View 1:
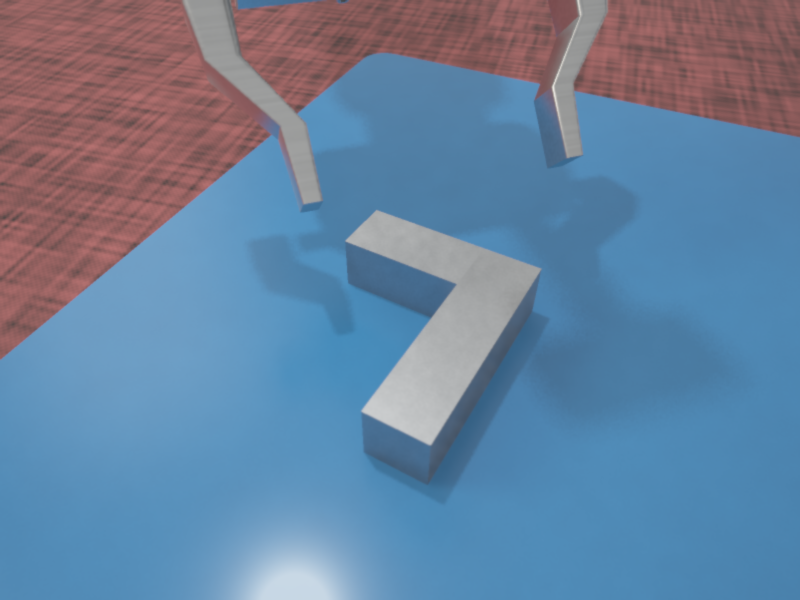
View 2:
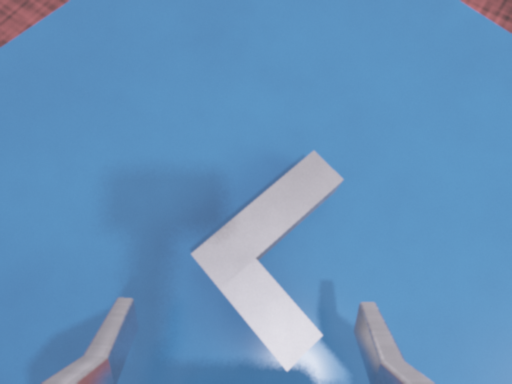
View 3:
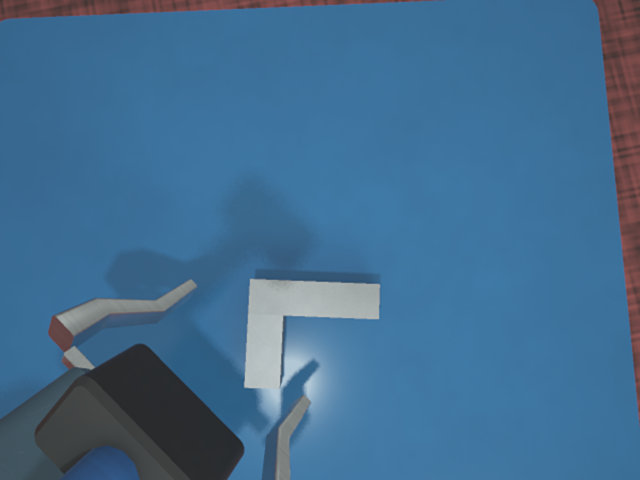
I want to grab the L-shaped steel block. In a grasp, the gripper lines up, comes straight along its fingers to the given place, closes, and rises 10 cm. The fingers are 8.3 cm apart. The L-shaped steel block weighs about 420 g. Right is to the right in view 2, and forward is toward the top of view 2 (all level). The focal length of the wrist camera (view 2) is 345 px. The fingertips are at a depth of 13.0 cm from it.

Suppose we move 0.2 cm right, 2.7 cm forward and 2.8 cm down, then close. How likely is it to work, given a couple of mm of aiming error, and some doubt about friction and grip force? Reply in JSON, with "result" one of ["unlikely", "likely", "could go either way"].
{"result": "could go either way"}

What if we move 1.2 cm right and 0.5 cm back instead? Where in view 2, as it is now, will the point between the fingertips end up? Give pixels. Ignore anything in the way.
(278, 330)

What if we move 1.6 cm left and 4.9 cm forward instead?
(208, 191)
